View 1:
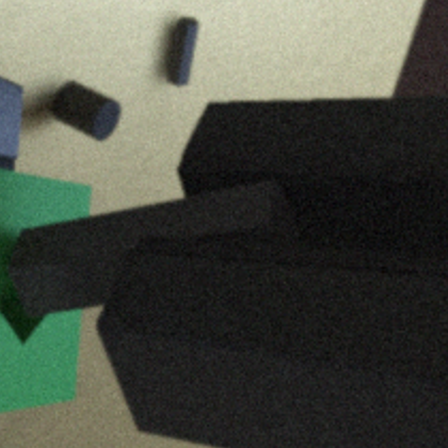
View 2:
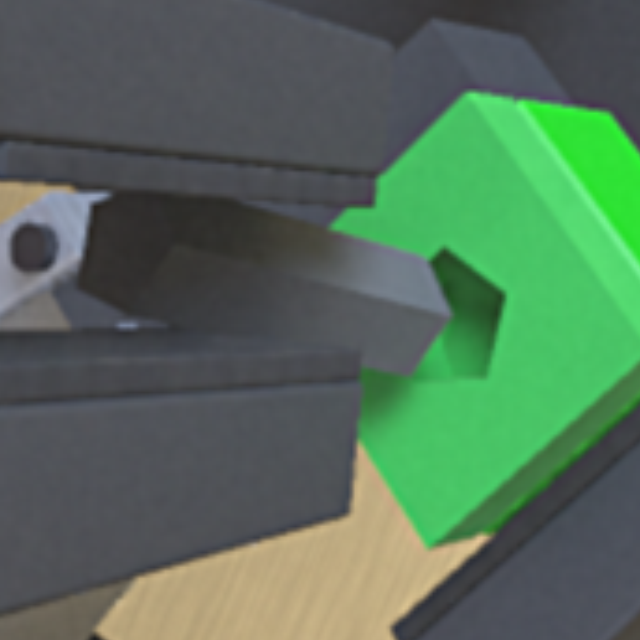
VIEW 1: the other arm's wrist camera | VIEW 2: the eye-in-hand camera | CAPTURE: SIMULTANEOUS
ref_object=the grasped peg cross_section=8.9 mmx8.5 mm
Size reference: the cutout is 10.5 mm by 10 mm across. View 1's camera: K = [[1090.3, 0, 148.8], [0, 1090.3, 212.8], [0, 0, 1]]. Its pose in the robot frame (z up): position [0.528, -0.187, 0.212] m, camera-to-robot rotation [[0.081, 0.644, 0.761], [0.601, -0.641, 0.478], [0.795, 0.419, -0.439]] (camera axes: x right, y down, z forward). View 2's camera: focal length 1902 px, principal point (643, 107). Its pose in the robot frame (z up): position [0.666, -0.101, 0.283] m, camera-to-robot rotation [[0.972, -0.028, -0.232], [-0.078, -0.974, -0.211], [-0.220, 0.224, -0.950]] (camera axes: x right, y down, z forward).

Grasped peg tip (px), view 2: (403, 316)
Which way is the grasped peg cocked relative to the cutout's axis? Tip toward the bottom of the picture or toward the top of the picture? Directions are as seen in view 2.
Down
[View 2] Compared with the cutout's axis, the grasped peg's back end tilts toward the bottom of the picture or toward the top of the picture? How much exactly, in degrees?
11.0° up
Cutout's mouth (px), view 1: (27, 292)
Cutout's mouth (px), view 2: (447, 320)
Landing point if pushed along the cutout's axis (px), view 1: (18, 272)
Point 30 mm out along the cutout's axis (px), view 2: (178, 332)
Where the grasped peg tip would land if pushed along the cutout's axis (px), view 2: (415, 315)
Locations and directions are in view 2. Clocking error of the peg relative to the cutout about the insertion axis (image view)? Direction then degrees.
CW 21.0 deg
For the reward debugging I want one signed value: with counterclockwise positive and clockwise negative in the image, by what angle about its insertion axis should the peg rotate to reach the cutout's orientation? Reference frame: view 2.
21.0°
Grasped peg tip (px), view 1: (32, 273)
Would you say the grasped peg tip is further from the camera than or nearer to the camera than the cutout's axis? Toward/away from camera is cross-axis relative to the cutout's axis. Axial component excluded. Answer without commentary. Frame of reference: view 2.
Further
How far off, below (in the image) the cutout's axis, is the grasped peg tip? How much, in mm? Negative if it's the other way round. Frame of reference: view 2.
0
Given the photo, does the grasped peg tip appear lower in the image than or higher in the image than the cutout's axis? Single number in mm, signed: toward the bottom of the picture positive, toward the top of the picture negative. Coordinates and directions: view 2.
0
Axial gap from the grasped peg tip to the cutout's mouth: 2 mm
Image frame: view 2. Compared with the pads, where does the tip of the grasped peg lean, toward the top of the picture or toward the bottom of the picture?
Down
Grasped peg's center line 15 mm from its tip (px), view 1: (166, 250)
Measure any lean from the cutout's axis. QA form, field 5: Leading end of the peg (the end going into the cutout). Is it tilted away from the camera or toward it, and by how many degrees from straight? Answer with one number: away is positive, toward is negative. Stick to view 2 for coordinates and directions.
-6.9°
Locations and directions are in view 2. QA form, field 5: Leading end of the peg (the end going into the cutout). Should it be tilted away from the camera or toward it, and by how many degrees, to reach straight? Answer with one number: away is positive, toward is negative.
6.9°
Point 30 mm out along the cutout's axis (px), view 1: (305, 320)
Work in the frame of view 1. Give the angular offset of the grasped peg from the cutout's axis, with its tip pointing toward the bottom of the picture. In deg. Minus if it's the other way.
13.0
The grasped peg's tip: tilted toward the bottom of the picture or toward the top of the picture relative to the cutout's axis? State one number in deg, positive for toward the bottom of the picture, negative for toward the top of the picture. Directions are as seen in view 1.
13.0
